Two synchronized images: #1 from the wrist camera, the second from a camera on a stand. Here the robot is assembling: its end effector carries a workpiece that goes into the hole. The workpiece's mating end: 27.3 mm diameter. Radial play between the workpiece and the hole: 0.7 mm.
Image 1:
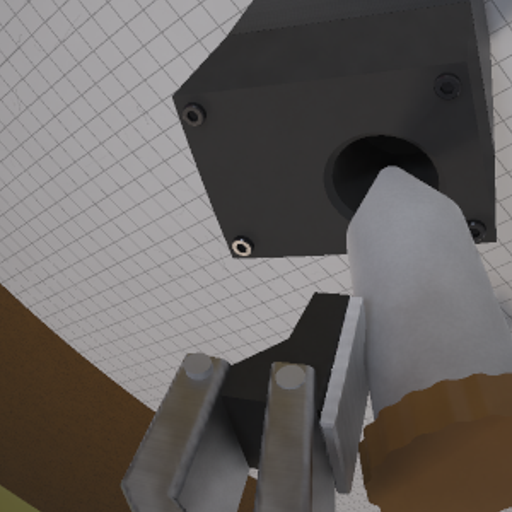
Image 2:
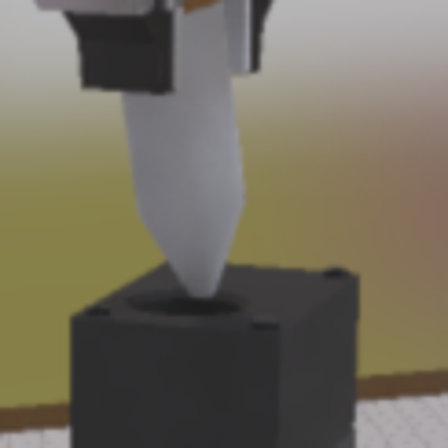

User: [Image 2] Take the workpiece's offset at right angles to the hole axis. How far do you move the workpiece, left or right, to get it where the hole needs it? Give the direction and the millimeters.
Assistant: 3.6 mm left
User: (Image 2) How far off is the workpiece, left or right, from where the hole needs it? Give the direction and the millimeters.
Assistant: 3.6 mm right
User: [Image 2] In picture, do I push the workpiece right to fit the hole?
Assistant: No
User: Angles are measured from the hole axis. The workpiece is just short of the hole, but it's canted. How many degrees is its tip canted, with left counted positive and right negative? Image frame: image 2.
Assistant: -7°
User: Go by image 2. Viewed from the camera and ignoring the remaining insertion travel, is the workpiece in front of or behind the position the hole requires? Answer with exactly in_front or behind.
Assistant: in_front
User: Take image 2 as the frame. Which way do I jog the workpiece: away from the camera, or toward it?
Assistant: away
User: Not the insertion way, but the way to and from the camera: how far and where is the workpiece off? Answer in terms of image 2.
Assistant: 4.7 mm too close to the camera
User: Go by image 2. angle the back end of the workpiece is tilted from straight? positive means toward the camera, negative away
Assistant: +13°
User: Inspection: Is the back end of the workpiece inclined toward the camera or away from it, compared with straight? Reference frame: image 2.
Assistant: The back end is inclined 13° toward the camera.
